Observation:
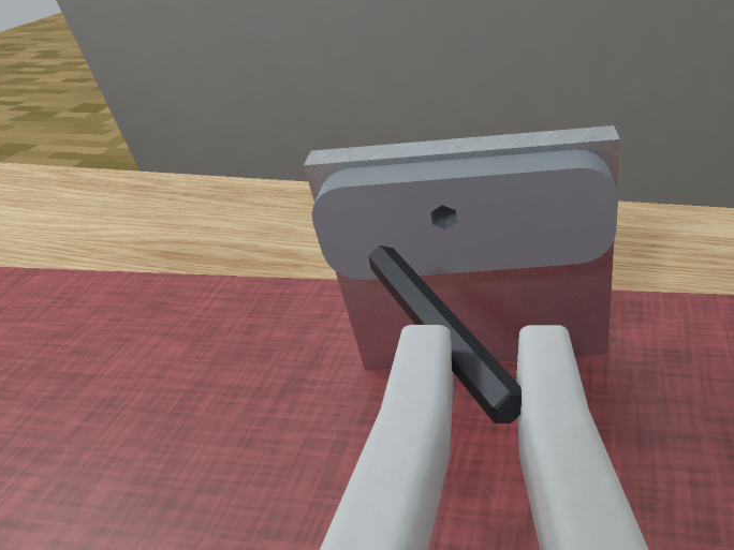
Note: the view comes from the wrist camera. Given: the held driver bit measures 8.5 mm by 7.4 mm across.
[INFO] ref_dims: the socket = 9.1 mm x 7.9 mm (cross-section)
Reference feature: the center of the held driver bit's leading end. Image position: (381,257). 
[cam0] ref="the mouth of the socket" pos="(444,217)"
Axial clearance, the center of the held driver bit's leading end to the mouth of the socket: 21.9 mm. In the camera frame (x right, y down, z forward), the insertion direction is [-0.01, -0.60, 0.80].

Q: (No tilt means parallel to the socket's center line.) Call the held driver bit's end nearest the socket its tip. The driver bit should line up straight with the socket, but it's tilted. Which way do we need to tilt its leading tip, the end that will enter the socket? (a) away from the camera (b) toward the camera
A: b

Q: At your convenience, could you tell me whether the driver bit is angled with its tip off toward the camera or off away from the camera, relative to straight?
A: Away

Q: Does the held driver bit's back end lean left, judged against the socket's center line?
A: No

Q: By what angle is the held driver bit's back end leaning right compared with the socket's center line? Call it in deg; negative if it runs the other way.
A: +27.5
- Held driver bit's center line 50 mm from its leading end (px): (466,357)
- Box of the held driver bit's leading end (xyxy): [369, 246, 392, 268]
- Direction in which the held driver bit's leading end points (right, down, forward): [-0.50, -0.44, 0.75]
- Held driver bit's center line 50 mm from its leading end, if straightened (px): (349,396)
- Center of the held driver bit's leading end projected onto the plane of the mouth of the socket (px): (390,216)
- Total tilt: 30.0 degrees
